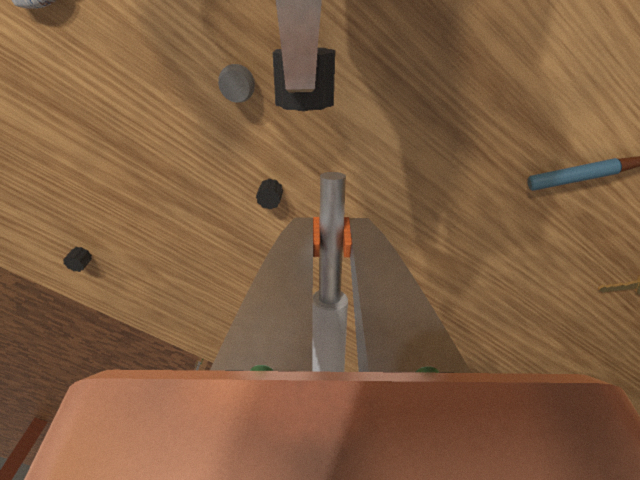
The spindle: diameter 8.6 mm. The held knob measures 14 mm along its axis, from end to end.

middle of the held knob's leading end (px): [304, 103]
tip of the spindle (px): [332, 175]
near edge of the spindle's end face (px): [333, 179]
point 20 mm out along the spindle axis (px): [334, 112]
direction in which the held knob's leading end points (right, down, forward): [0.00, 0.83, 0.55]
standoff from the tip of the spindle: 23 mm
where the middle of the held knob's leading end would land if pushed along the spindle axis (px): [305, 177]
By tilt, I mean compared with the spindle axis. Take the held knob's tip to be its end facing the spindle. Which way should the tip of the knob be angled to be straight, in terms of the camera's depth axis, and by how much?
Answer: Toward the camera, 6°
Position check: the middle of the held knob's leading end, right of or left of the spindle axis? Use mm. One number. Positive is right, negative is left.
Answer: -9
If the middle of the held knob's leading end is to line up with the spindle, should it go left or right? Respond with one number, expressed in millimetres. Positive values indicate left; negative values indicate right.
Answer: -9
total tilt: 6°
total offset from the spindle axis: 9 mm
